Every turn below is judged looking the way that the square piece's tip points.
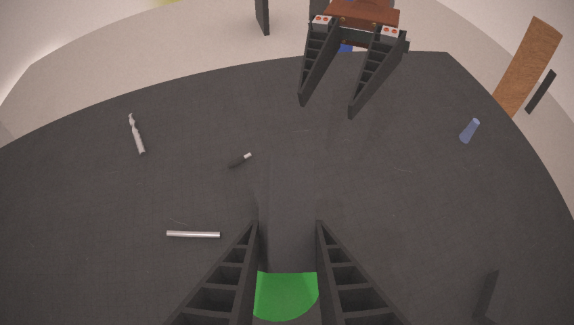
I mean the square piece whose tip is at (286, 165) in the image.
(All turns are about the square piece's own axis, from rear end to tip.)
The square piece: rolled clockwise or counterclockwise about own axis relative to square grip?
clockwise
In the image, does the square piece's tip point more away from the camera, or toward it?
away
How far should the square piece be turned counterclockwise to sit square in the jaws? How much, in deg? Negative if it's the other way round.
18
